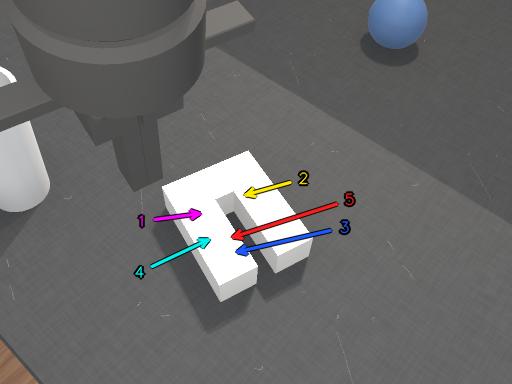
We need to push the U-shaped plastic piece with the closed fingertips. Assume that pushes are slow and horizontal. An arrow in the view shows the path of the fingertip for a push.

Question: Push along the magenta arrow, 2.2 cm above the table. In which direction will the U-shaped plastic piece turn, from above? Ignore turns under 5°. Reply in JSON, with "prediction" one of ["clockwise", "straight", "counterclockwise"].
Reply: {"prediction": "straight"}
